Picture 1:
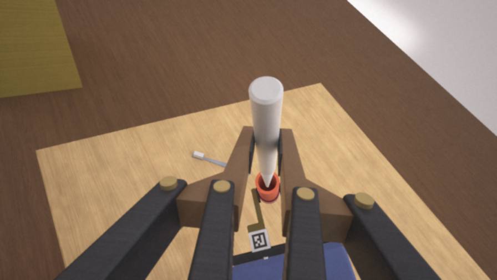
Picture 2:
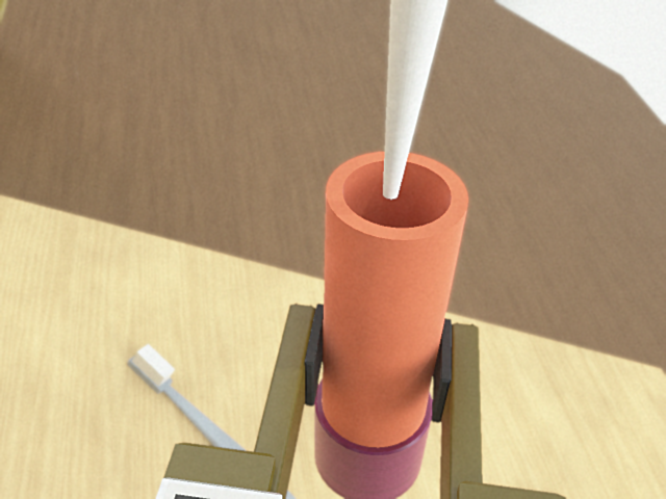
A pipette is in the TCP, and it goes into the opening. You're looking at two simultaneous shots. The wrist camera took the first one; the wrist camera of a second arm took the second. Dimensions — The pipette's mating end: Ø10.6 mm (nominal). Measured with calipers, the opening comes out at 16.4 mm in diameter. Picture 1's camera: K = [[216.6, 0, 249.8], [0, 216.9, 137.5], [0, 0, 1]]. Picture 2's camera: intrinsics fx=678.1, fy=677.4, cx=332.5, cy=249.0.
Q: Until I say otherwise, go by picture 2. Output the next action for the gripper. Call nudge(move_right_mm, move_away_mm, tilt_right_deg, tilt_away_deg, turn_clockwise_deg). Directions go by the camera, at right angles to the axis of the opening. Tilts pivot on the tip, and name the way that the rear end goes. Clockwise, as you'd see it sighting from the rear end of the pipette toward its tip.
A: nudge(0.9, 4.1, -2, -3, 0)
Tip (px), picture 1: [267, 186]
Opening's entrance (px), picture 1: [267, 181]
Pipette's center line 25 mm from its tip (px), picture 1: [267, 178]
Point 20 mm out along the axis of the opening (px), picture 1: [266, 177]
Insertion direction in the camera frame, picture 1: [0.10, 0.37, 0.92]
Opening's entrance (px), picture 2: [396, 192]
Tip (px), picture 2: [390, 194]
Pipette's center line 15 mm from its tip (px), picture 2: [403, 100]
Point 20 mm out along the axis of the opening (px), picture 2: [410, 71]
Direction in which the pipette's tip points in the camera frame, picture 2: [-0.06, 0.76, 0.65]
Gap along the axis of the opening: 2.7 mm
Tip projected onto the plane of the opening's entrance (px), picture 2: [388, 208]
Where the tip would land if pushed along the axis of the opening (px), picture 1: [267, 186]
